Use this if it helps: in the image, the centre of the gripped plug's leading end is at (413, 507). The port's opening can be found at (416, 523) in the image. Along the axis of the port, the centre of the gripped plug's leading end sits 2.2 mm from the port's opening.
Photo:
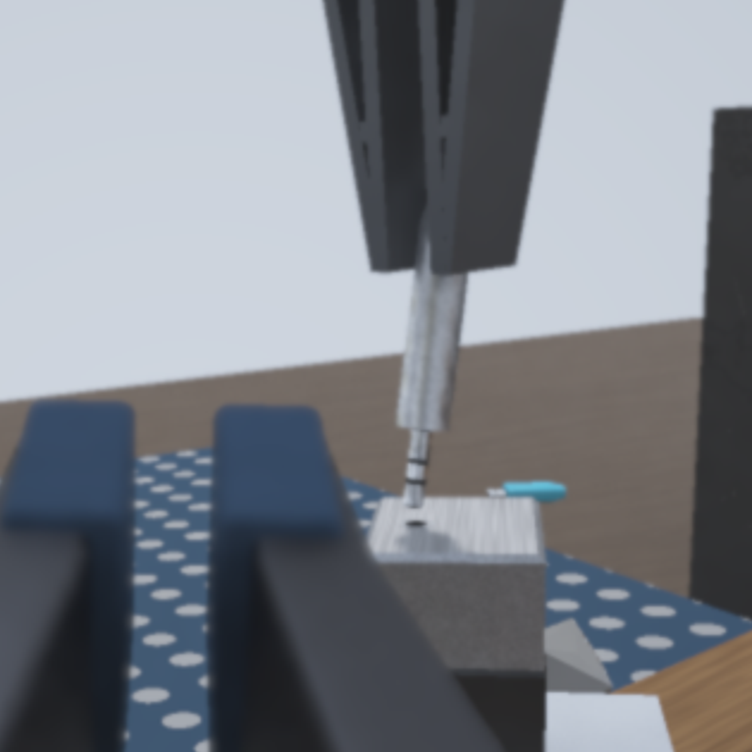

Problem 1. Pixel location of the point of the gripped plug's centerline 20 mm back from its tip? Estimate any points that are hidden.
(426, 393)
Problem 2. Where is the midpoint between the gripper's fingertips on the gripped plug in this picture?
(443, 269)
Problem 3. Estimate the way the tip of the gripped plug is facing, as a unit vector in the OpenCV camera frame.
[-0.09, 0.98, 0.15]
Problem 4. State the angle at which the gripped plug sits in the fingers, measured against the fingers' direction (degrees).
11
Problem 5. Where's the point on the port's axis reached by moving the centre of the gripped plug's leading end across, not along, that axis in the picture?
(416, 511)
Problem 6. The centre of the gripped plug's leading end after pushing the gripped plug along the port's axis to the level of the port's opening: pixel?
(413, 520)
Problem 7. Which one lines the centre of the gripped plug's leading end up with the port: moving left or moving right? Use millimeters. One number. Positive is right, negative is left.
+0.6
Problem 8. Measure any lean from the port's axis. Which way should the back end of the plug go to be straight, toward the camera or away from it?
Toward the camera, by 8°.
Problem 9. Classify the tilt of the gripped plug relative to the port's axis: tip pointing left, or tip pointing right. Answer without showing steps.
left
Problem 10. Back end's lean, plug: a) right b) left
a
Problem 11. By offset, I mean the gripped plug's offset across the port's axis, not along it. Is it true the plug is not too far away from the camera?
No
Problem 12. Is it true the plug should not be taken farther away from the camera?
Yes
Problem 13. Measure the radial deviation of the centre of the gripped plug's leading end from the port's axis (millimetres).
2.6
